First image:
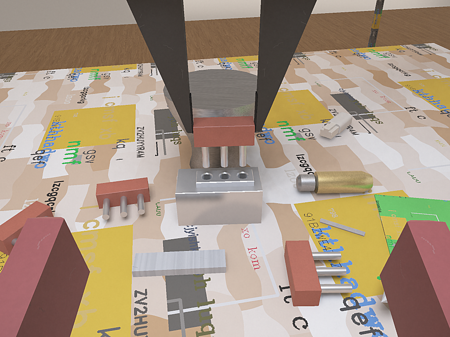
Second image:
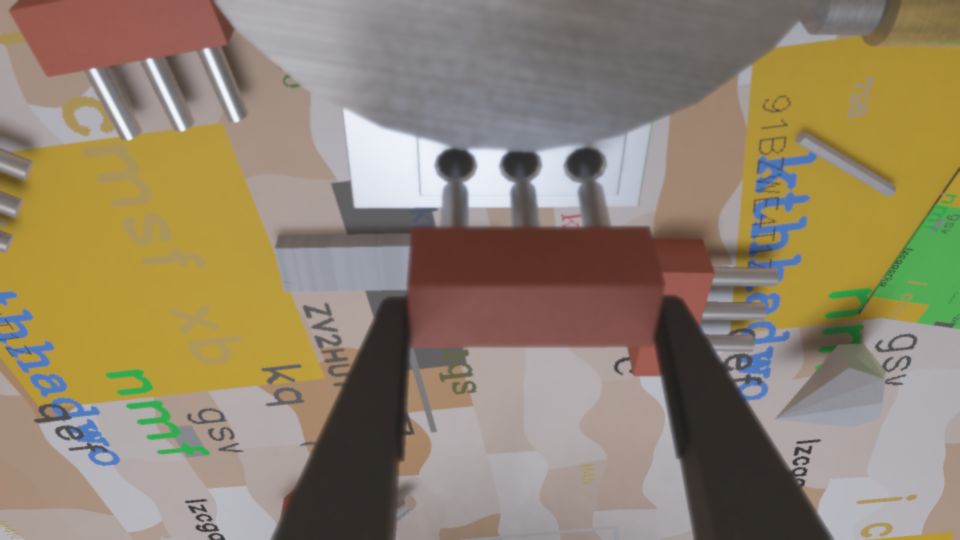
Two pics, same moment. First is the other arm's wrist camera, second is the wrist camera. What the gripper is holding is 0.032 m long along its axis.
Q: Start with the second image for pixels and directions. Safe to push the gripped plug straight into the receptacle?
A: Yes. It's lined up and straight, so push it straight in.
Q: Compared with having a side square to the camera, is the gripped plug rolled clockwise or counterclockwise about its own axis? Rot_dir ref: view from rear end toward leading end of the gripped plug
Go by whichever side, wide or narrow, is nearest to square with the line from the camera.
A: Clockwise
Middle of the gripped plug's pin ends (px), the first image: (224,165)
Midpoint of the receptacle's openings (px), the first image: (224,175)
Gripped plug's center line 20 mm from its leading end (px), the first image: (224,138)
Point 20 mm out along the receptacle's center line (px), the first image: (224,150)
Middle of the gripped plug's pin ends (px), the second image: (522,191)
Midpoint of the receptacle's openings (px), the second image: (520,165)
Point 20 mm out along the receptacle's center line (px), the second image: (526,232)
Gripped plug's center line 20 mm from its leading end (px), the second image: (529,264)
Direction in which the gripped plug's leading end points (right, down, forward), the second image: [-0.01, -0.65, 0.76]
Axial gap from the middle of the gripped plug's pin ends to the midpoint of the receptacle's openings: 8.3 mm
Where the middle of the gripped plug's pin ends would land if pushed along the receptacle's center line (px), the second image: (520,165)
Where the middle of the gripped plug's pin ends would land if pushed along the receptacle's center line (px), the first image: (224,175)
